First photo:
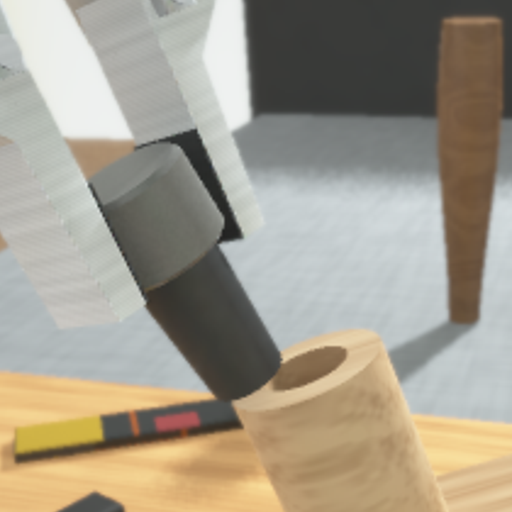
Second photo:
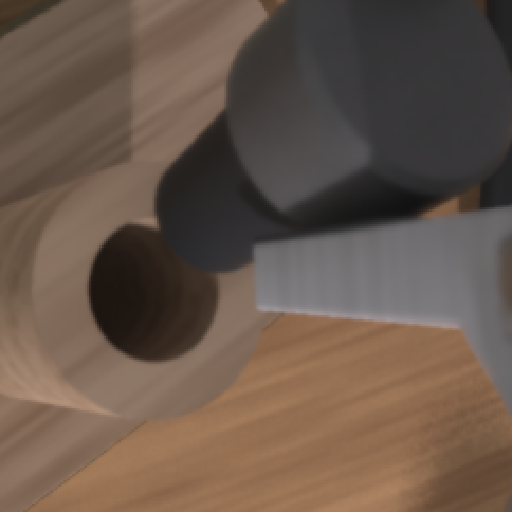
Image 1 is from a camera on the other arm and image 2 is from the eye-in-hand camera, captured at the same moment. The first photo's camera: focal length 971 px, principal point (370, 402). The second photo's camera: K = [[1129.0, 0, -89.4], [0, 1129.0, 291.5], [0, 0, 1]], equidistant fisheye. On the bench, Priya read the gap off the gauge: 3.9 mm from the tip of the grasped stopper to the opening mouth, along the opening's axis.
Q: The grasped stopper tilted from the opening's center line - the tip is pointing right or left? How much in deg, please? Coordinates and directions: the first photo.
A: 8° right
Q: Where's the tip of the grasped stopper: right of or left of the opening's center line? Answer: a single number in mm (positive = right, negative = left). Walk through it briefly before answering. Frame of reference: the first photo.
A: Tip at (247, 374), opening at (305, 367)
Gap along the axis ≈ 3.9 mm
Pushed straight in, it lands at (255, 392)
Its miss has a component of 55.9 px left
Scale that way ≈ 5.34 px/mm
Offset = 55.9 / 5.34 = 10.5 mm
Answer: -10.5
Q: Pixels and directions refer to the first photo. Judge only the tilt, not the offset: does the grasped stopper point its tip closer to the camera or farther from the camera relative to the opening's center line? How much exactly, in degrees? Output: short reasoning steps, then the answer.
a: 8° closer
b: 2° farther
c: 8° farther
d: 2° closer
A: If it were straight, the grasped stopper would be seen about 71° from end-on
It's seen about 63° from end-on
Its back end leans 71 - 63 = 8° closer to the camera, so its tip points farther from the camera
Answer: c
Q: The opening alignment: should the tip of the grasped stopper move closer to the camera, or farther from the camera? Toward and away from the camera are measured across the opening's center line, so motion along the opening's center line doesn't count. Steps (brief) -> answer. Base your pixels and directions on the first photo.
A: The first photo: tip at (247, 374), opening at (305, 367)
The second photo: tip at (212, 212), opening at (155, 290)
Let g be the gap along the axis, d the offset away from the first photo's camera, and s the offset to the right in the first photo
s ≈ -10.5 mm
In the first photo it looks 3.1 mm out along the axis: 0.94 g + 0.34 d + 0.01 s = 3.1
In the second photo it looks -8.4 mm across the axis (down is positive): 0.7 d + 0.71 s = -8.4
Solving: g = 3.9 mm, d = -1.4 mm
Answer: farther
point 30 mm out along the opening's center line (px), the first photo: (242, 221)
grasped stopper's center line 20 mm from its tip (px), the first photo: (190, 289)
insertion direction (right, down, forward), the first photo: [0.35, 0.85, 0.40]
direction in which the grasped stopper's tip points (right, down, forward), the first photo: [0.43, 0.73, 0.54]
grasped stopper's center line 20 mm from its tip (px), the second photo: (293, 153)
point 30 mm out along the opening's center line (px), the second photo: (287, 278)
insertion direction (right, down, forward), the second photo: [-0.21, 0.04, 0.98]
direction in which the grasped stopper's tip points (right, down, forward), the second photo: [-0.18, 0.24, 0.96]
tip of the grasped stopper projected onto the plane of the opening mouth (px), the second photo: (197, 215)
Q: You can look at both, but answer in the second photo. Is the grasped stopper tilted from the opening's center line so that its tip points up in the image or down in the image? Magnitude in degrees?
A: 12° down
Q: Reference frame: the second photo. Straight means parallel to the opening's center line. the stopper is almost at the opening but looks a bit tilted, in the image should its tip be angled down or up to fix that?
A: its tip should be angled up.
